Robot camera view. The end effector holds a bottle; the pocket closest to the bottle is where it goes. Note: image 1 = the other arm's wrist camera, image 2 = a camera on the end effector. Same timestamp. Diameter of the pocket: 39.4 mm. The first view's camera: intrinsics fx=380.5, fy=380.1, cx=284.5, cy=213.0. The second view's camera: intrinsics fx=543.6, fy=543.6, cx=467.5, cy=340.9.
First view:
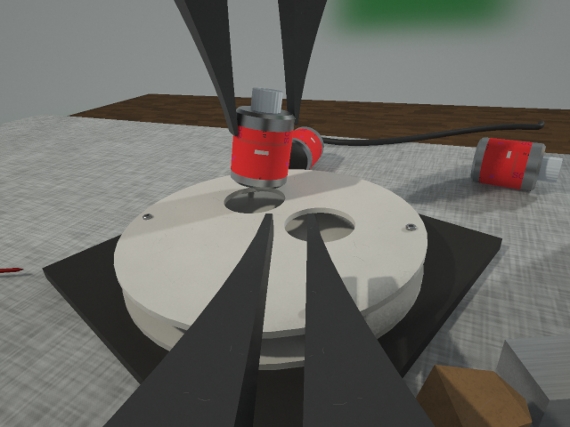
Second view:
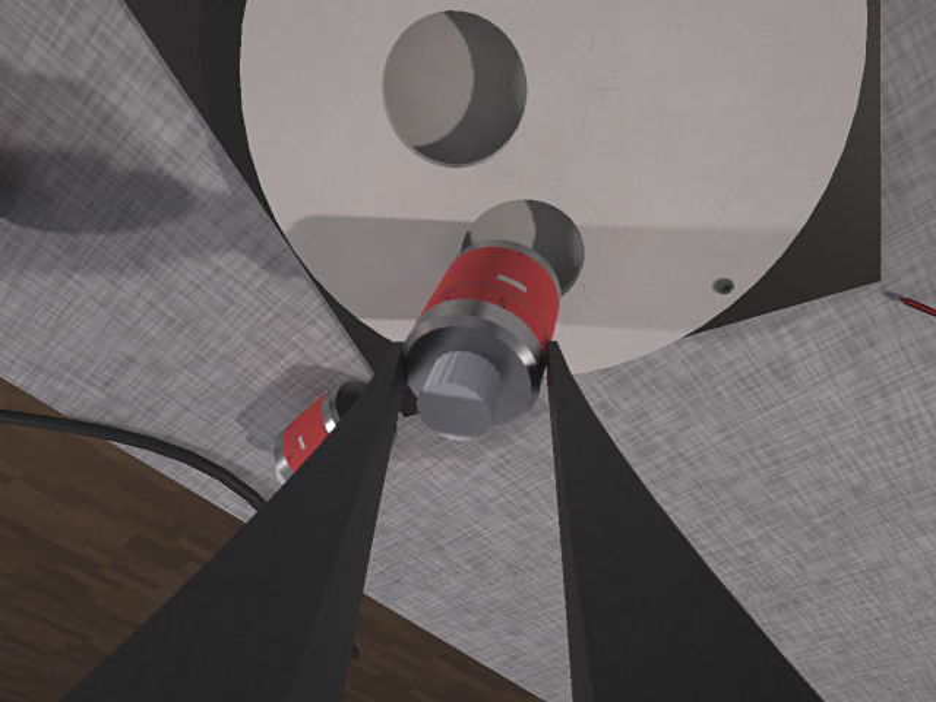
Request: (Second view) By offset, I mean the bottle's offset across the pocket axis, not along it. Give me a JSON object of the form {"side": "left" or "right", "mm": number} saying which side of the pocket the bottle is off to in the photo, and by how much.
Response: {"side": "left", "mm": 6.1}
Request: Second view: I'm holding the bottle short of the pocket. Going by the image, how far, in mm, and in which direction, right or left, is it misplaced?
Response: 6.1 mm, left
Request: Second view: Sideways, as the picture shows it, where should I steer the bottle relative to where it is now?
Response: Further right
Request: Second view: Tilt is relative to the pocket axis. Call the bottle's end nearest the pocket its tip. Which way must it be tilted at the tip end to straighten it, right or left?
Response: left
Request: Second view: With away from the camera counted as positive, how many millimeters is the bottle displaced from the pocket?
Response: 6.1 mm
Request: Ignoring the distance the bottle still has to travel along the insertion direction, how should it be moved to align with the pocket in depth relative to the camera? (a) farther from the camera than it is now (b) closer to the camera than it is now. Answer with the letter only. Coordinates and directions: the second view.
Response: b
